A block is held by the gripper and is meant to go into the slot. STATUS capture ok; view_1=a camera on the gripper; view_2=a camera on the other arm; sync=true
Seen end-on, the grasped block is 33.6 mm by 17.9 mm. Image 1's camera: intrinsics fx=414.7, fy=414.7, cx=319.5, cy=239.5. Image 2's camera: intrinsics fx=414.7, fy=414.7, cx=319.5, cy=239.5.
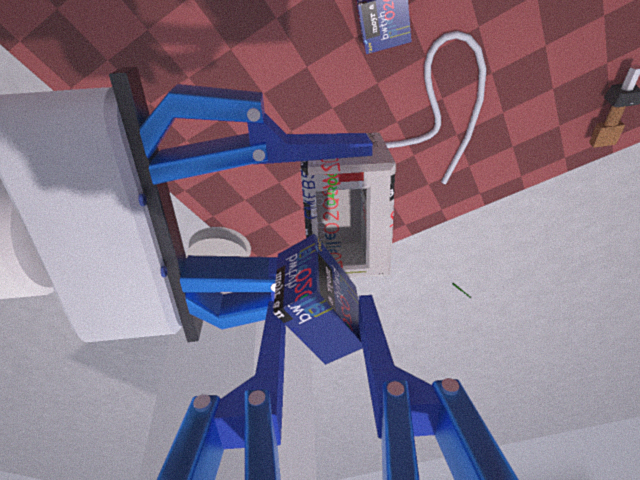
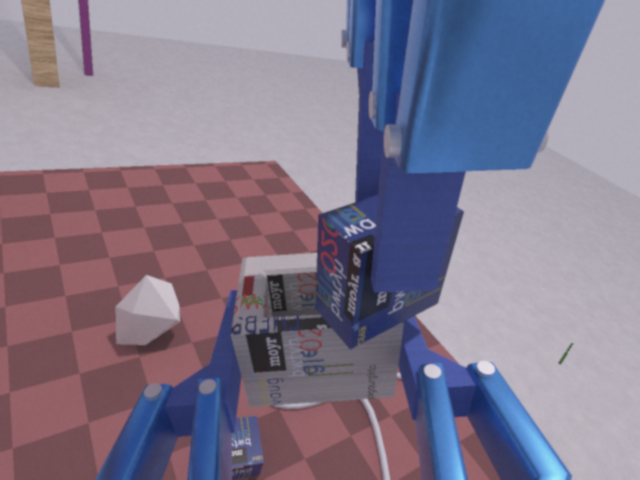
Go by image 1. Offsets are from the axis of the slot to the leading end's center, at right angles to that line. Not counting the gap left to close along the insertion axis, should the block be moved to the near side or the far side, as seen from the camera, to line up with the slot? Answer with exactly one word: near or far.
near
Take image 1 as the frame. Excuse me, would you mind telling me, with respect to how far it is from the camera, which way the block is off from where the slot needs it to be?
Too far from the camera
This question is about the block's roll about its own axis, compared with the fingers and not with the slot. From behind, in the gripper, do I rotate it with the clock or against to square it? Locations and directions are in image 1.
with
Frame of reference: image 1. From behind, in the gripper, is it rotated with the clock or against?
against
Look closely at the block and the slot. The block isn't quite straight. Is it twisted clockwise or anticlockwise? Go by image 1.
anticlockwise
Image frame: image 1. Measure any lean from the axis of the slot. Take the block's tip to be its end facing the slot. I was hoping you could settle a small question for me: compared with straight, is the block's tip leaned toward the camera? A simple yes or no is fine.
Yes
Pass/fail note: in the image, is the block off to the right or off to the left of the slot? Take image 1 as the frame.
Off to the left
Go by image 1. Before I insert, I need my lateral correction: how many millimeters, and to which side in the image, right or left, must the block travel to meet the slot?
11 mm, right
